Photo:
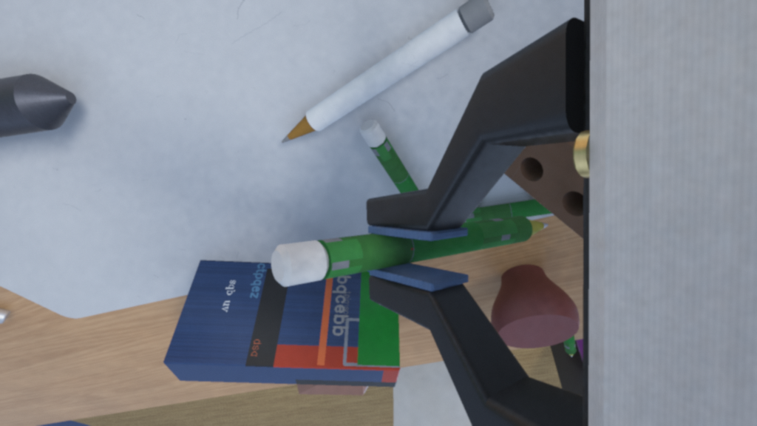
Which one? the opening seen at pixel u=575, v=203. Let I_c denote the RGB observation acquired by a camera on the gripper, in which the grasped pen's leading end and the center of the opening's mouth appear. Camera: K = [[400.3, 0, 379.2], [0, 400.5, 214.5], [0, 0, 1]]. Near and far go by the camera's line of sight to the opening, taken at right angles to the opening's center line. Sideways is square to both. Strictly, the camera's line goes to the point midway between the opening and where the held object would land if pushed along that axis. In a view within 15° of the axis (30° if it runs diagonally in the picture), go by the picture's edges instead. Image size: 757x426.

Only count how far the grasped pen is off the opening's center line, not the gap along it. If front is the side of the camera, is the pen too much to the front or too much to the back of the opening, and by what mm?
Too much to the back, 8.0 mm.

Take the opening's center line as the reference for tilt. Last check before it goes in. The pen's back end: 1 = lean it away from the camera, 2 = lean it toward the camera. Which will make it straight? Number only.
1

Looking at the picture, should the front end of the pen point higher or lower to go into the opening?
higher

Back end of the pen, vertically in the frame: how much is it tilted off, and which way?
14°, up
